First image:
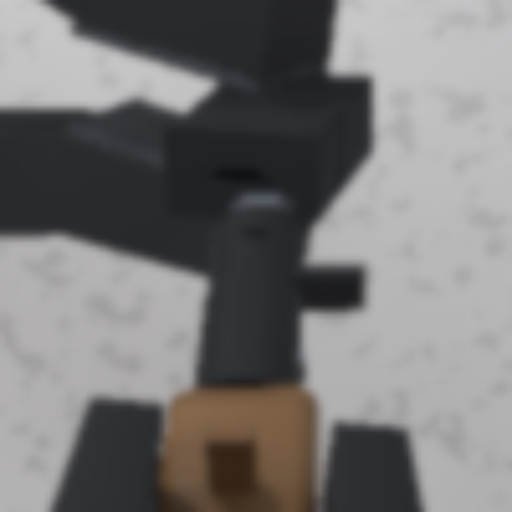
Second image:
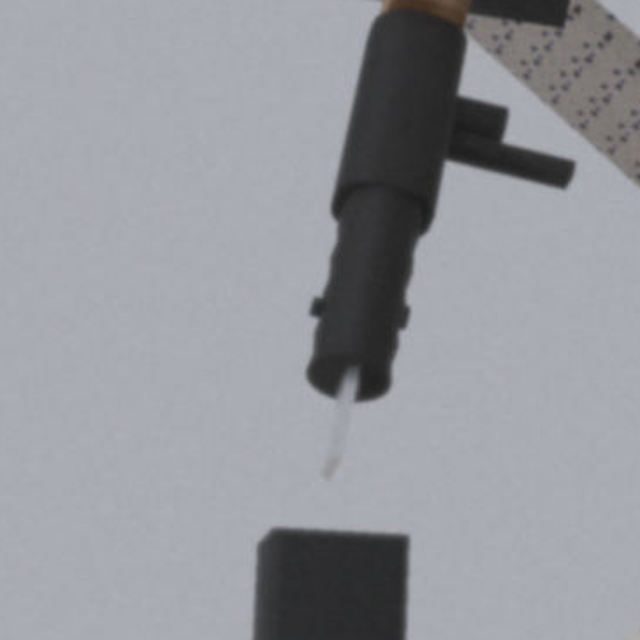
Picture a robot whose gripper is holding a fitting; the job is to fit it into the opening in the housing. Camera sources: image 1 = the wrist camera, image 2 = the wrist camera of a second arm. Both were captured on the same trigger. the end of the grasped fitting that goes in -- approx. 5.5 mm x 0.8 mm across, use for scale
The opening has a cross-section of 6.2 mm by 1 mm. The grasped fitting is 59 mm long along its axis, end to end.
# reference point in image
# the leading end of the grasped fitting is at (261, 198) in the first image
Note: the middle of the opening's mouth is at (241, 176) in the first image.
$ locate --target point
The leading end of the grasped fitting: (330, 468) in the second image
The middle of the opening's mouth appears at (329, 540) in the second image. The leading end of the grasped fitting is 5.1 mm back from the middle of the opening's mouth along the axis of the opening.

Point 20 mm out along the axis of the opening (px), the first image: (172, 247)
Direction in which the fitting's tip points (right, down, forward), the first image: [0.08, -0.58, 0.81]
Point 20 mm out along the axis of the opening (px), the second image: (341, 239)
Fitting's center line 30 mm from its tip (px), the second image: (405, 95)
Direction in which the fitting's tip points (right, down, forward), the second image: [-0.20, 0.89, -0.41]
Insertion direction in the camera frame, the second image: [-0.05, 0.98, -0.18]
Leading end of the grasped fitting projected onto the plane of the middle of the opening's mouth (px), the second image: (327, 544)
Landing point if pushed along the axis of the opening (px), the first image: (276, 181)
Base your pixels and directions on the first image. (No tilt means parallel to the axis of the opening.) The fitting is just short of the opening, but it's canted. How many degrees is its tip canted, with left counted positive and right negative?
+13.5°
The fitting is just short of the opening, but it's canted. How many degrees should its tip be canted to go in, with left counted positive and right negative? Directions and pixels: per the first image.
-13.5°
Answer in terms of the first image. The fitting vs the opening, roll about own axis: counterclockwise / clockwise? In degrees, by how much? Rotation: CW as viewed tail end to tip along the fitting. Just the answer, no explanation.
Counterclockwise, 1.6 degrees
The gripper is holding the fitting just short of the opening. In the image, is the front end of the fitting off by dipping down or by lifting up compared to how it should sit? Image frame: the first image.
up
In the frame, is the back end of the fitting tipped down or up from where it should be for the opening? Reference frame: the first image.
down
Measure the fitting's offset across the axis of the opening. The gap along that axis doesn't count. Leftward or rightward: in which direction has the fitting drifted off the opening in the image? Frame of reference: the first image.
Rightward
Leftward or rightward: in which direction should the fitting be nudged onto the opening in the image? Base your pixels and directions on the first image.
Leftward
